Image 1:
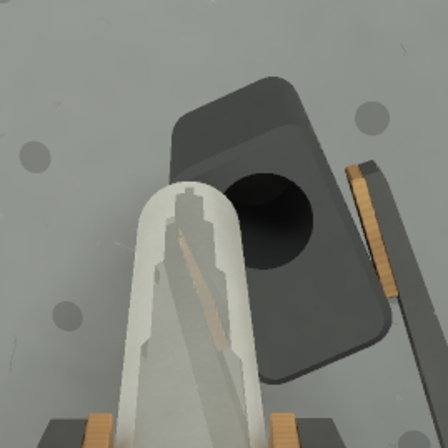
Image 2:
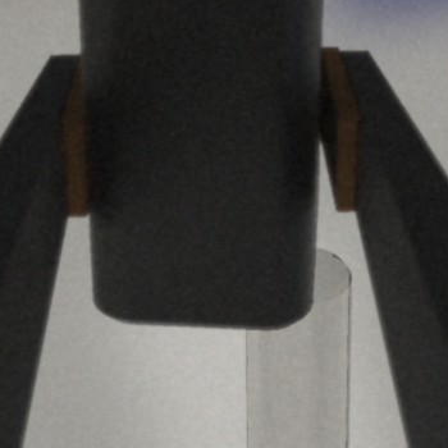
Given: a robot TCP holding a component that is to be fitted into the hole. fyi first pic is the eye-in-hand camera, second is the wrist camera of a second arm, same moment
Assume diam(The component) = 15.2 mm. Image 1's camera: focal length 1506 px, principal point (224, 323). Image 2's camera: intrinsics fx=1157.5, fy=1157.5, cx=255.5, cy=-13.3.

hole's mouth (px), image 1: (263, 221)
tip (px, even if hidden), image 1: (188, 229)
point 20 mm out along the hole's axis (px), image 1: (270, 255)
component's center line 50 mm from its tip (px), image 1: (190, 346)
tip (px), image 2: (298, 269)
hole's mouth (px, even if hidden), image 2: (222, 216)
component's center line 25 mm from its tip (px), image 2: (297, 421)
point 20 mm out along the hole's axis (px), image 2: (223, 345)
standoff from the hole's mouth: 12 mm
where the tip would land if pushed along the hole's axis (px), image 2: (299, 196)
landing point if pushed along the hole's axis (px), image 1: (189, 210)
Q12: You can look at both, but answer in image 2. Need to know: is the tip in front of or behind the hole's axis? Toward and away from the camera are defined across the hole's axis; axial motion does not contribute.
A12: behind
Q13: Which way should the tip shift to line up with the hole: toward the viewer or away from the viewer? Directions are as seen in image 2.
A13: toward
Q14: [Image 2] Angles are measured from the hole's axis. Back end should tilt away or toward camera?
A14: away
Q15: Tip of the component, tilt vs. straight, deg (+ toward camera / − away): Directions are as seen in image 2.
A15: -2°
